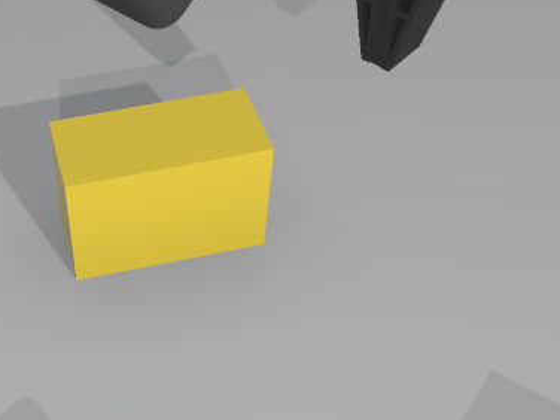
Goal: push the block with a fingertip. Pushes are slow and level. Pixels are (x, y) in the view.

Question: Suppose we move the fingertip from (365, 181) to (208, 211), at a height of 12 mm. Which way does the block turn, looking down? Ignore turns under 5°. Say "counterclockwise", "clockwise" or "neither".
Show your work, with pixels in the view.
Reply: In the view, it goes mostly left.
The center of mass is at (159, 184). Projected to the push's height, it's at (159, 204).
The push's line passes below the center of mass.
Pushing left, below the center of mass, turns it clockwise.
Answer: clockwise
